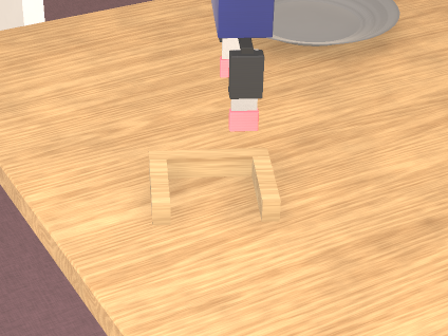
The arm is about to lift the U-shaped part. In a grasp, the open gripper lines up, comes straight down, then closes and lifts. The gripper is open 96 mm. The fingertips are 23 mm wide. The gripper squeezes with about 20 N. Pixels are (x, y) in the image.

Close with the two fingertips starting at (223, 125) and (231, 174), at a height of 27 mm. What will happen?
The fingers miss it, and close on air.
